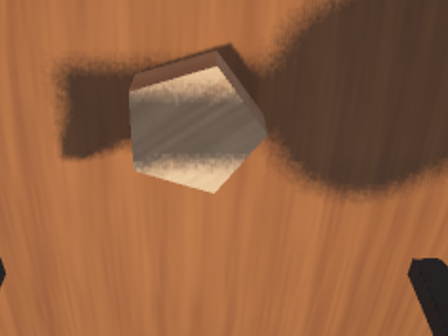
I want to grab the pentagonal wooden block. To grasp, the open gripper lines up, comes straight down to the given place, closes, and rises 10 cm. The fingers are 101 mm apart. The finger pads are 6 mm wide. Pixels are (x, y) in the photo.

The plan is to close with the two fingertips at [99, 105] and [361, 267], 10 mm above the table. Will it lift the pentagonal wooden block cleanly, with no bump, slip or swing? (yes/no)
no
